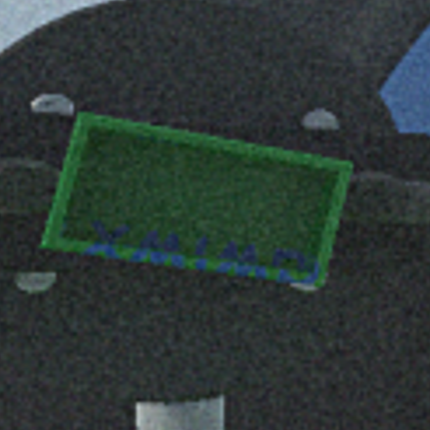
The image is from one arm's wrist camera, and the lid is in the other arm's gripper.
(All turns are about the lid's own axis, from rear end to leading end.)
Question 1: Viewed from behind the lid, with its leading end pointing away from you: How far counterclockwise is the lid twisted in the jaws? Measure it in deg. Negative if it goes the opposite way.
8.8

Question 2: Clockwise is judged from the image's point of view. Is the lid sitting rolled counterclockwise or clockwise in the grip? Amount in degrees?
8.8 degrees clockwise

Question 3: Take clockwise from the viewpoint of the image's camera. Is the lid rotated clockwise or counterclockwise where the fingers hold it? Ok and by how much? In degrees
8.8 degrees clockwise

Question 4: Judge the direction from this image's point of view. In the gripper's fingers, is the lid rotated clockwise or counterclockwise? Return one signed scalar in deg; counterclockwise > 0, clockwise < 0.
-8.8

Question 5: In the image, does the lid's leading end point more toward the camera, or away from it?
toward
